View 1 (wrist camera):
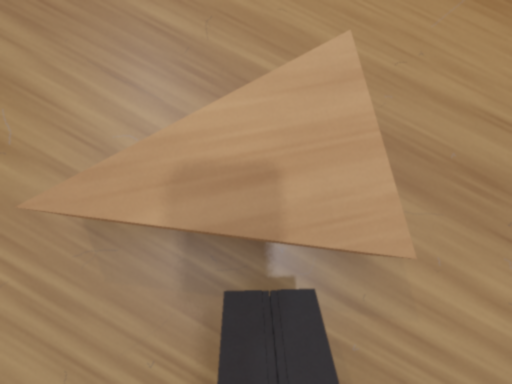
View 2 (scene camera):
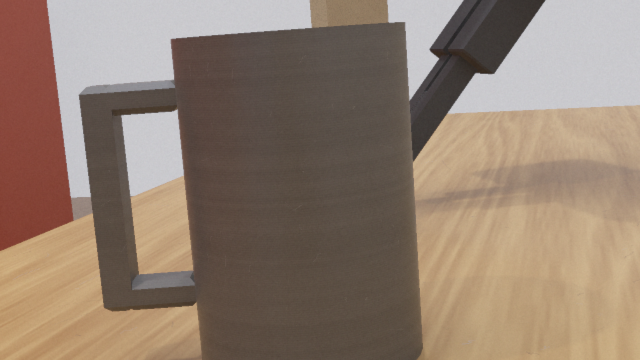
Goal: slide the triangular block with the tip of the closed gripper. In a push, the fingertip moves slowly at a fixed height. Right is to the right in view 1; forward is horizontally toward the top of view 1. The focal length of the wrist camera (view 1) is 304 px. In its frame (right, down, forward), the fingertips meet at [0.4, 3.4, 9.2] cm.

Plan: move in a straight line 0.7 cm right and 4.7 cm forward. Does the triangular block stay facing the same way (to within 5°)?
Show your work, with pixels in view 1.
The push goes from [269, 303] to [288, 155].
In view 1, it goes mostly up.
The center of mass is at [262, 172]. Projected to the push's height, it's at [263, 165].
The push's line passes right of the center of mass.
Pushing up, right of the center of mass, turns it counterclockwise.
Answer: No
